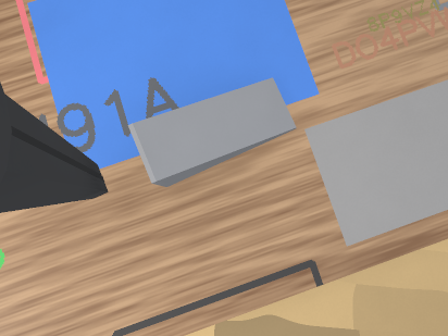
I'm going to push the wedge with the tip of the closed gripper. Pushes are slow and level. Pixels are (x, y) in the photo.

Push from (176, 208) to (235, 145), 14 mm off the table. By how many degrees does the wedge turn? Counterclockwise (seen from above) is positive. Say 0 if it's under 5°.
8
